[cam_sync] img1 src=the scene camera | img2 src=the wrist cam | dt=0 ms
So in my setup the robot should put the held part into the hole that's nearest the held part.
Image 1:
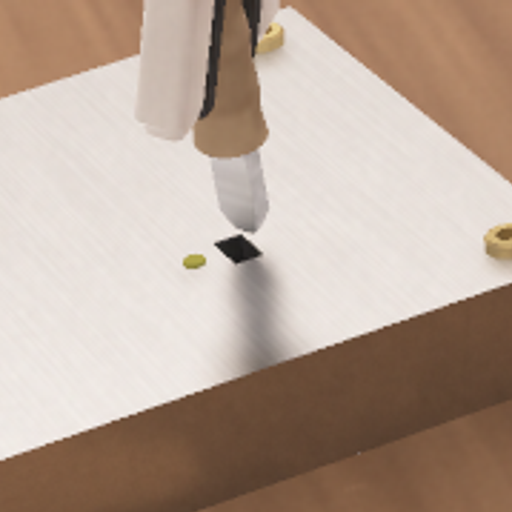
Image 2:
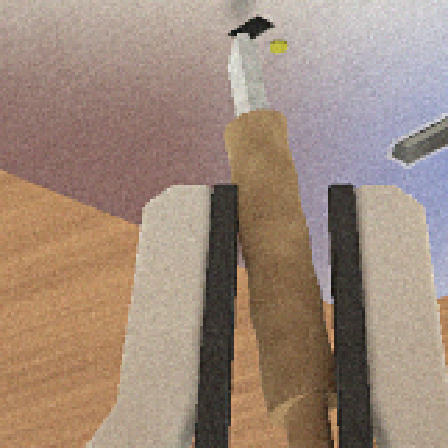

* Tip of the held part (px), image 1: (248, 228)
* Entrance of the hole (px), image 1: (238, 248)
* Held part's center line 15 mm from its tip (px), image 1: (221, 86)
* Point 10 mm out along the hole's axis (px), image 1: (223, 146)
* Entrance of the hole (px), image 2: (251, 29)
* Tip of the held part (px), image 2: (239, 38)
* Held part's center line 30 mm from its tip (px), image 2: (297, 368)
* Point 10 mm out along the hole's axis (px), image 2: (253, 122)
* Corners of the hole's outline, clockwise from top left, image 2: (228, 34), (257, 16), (274, 25), (244, 43)
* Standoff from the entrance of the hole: 1.3 mm
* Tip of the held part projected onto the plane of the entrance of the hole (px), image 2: (239, 26)
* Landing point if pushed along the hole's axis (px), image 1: (250, 241)
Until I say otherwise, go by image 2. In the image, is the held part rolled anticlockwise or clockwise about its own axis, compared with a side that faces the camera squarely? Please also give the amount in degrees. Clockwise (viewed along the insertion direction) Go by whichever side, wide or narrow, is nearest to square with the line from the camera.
Unclear from this view: probably between 45.0° clockwise and 14.0° clockwise. A closer look or another angle would help.
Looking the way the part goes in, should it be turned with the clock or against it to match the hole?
With it
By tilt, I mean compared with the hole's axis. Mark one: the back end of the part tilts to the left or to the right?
right
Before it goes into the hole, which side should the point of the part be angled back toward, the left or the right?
It should be angled back toward the right.
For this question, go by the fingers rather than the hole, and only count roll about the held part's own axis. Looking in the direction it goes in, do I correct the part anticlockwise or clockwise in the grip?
anticlockwise
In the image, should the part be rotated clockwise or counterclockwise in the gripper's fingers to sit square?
counterclockwise
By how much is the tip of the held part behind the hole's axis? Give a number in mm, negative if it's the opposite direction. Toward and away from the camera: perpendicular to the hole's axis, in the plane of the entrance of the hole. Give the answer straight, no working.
-0.7
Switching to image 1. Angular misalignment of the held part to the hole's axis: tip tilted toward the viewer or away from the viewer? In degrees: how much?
Away, 8.3°
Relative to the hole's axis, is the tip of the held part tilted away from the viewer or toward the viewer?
Away
